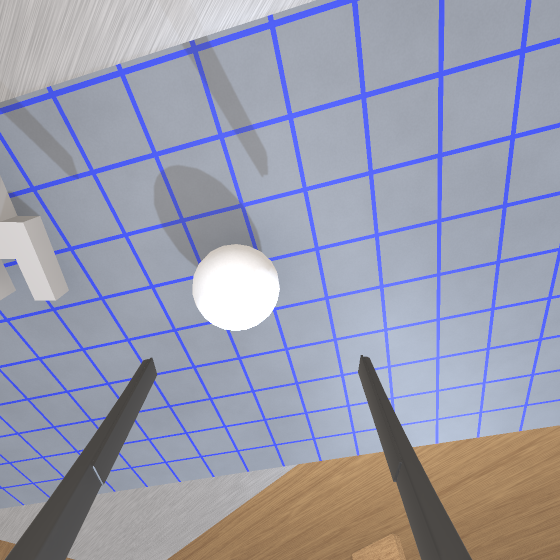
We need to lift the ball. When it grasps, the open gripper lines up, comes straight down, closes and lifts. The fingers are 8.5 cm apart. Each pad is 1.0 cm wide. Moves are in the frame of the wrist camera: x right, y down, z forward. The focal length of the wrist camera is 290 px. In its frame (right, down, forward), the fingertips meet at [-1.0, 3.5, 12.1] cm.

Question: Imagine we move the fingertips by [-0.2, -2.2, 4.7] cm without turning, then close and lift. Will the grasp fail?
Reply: Yes.
